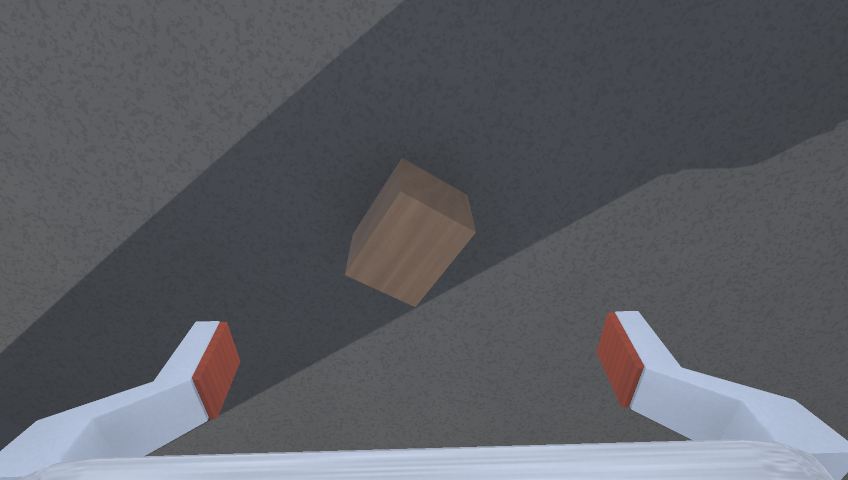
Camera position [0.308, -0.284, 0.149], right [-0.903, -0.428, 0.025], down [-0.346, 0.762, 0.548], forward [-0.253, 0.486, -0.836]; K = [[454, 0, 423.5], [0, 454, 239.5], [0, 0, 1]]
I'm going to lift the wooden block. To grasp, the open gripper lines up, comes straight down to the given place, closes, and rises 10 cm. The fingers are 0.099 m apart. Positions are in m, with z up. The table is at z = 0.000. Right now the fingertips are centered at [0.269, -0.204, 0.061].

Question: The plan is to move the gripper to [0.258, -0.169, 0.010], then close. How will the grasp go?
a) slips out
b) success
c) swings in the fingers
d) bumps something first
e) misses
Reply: e

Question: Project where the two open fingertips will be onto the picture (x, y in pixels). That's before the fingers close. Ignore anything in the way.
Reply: [283, 312] and [526, 306]

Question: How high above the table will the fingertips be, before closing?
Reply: 0.010 m
